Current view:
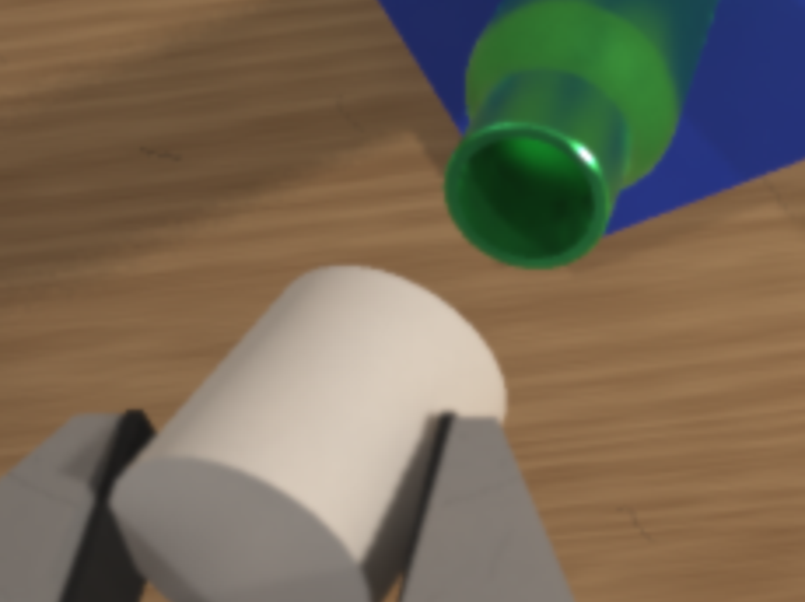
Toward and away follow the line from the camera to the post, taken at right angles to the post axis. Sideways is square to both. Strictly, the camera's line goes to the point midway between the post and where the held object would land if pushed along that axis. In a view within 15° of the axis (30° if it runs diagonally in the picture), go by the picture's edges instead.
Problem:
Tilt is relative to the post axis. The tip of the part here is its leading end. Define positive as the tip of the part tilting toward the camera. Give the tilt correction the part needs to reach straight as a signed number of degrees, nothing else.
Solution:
-13
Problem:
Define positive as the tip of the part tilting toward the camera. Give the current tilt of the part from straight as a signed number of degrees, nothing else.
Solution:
13
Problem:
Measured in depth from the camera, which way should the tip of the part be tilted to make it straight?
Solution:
Away from the camera
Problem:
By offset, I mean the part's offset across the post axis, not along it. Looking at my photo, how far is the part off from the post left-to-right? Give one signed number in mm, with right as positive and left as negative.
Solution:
-3.9 mm
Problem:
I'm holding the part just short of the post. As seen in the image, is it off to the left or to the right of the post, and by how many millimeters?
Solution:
To the left, 3.9 mm
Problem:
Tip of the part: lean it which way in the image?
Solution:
Left
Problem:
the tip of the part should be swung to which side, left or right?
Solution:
left
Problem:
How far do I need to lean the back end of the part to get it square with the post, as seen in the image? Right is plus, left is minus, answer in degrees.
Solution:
8°
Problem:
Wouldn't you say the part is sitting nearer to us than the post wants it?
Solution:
Yes
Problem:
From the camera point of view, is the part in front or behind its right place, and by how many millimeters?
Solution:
In front, 1.1 mm
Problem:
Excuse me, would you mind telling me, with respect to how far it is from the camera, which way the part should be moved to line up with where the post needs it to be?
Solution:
Farther from the camera
